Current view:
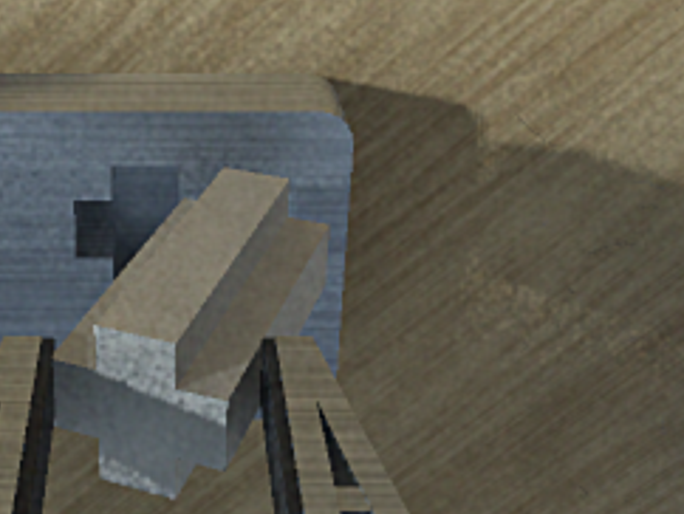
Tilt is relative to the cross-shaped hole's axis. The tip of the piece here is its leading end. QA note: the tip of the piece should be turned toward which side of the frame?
Left
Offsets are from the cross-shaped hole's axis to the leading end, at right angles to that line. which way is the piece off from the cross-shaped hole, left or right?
right
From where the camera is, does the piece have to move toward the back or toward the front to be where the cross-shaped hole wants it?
back
